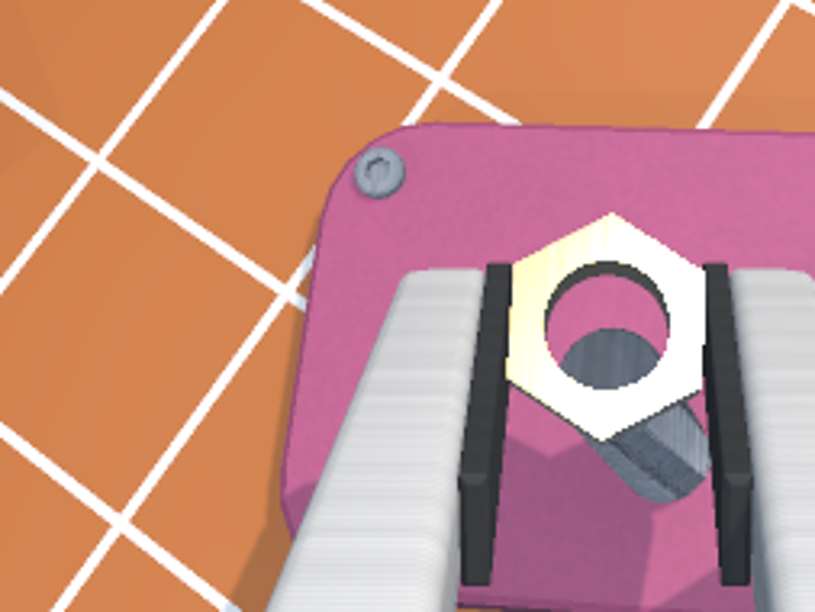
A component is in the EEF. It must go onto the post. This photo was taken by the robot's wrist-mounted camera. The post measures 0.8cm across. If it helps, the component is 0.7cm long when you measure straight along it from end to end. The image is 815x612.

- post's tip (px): [609, 381]
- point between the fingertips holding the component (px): [607, 307]
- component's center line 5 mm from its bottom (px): [607, 327]
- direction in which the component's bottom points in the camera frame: [0.00, 0.34, 0.94]
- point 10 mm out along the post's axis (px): [585, 349]
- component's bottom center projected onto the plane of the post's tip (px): [610, 341]
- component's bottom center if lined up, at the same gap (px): [606, 377]

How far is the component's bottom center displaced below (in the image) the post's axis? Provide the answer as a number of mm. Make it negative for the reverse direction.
-3

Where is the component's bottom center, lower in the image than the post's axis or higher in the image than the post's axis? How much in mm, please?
3 mm higher

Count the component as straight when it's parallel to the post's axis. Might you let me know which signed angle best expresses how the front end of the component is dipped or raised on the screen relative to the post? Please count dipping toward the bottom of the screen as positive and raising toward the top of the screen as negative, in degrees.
-7°

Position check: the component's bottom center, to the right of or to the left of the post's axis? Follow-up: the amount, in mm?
0 mm

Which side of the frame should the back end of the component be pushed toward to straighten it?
Left
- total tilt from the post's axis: 11 degrees
